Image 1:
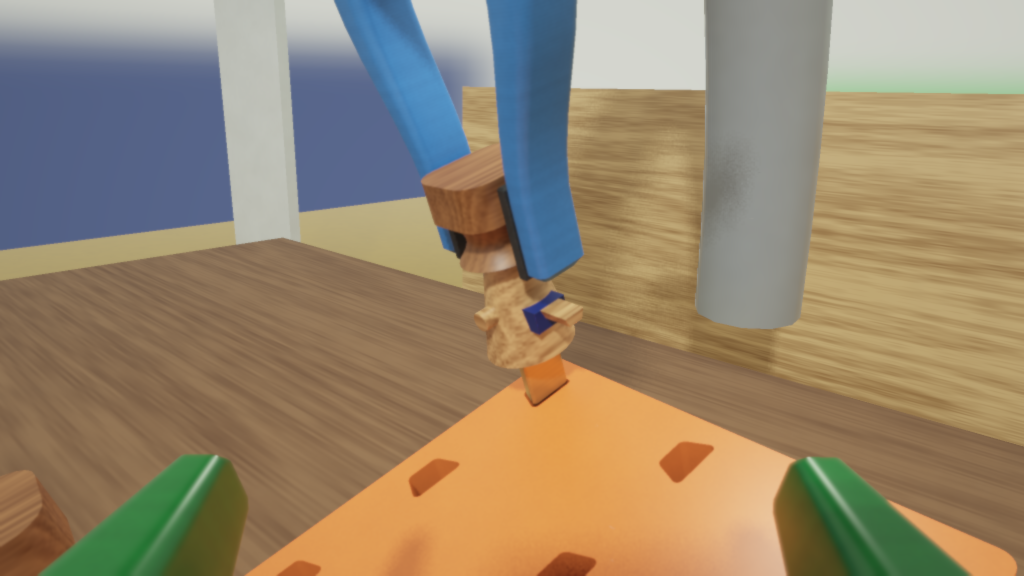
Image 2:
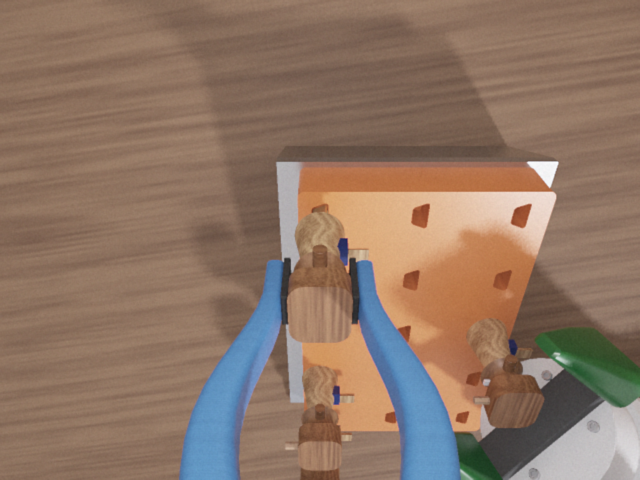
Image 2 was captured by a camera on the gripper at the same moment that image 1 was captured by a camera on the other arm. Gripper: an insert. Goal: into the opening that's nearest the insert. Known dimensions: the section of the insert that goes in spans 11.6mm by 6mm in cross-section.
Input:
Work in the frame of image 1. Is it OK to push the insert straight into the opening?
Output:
Yes. It's lined up and straight, so push it straight in.
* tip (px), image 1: (543, 389)
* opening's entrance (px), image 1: (544, 389)
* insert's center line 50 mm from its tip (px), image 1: (496, 208)
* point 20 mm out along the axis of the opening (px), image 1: (526, 323)
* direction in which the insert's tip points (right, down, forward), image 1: [0.23, 0.86, 0.46]
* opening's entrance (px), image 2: (319, 216)
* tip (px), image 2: (320, 216)
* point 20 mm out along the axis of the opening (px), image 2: (319, 243)
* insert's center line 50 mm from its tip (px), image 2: (320, 294)
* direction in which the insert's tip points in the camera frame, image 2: [0.00, -0.58, 0.82]
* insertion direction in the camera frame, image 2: [0.00, -0.58, 0.82]
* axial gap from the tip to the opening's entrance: 0.1 mm
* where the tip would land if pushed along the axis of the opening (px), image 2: (320, 216)
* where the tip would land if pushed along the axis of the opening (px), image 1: (544, 389)
